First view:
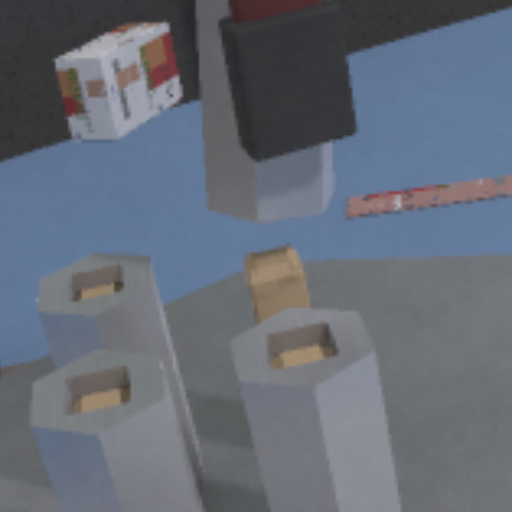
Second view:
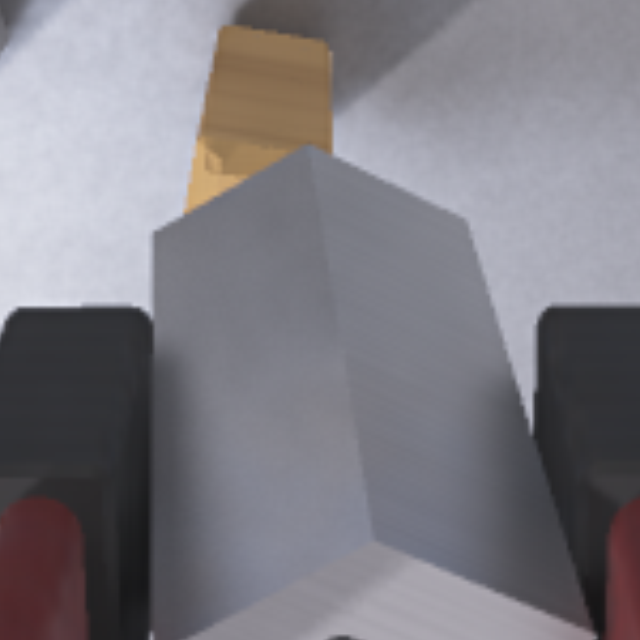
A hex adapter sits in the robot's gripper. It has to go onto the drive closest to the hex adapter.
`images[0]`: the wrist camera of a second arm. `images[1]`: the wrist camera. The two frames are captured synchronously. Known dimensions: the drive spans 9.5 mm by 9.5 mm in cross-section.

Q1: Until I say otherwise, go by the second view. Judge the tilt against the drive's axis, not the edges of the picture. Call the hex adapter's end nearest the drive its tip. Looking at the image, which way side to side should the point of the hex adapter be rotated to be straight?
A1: Right
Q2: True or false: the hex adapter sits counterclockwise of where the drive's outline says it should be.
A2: False.
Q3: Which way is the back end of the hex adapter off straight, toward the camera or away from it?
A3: Away from the camera, by 9°.
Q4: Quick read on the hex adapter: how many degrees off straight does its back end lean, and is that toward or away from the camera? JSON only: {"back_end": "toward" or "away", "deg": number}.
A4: {"back_end": "away", "deg": 9}
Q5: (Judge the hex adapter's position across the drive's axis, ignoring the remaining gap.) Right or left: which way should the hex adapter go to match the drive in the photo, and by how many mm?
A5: Left, 3.9 mm
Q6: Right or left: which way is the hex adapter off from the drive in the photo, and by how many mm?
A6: Right, 3.9 mm
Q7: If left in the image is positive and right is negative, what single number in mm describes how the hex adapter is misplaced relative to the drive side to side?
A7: -3.9 mm
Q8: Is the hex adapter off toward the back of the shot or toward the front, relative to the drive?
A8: Toward the back
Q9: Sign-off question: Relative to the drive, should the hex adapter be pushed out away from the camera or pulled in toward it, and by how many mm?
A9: In toward the camera, 2.7 mm
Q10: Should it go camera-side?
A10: Yes.
